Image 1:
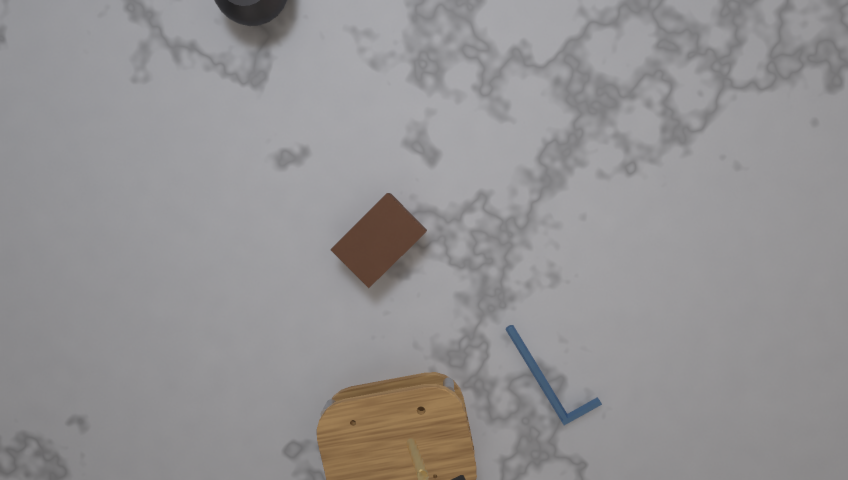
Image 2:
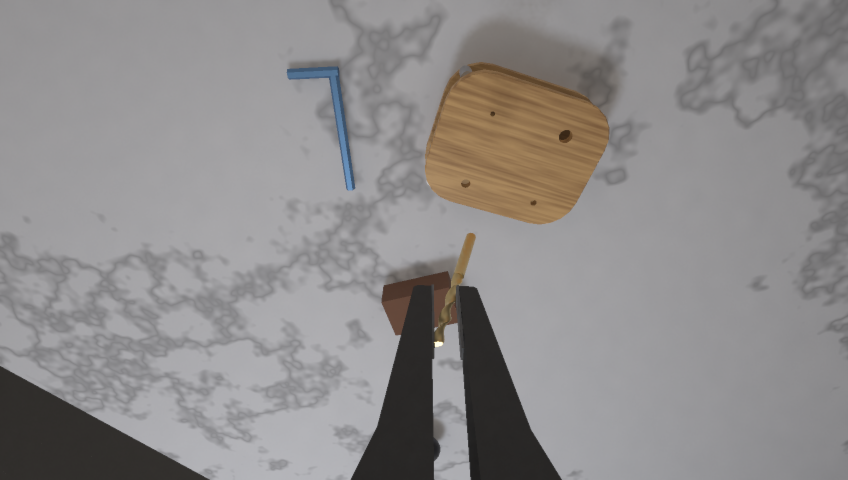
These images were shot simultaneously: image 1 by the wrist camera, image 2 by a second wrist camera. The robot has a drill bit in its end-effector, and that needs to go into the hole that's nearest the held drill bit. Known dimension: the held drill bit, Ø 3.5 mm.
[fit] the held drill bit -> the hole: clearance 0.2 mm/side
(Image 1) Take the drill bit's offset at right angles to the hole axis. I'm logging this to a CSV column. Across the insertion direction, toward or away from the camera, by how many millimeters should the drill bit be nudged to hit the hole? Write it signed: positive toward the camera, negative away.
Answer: -3.9
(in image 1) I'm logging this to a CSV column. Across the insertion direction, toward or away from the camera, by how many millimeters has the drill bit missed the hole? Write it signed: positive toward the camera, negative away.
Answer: 3.9
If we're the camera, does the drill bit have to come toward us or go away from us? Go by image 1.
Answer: away from us
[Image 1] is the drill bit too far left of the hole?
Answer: yes
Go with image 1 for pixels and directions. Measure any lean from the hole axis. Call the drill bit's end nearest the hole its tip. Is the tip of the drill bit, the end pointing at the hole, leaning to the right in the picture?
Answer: No
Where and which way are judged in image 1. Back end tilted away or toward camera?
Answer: toward
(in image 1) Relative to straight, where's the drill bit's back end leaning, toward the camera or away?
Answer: It's leaning toward the camera.
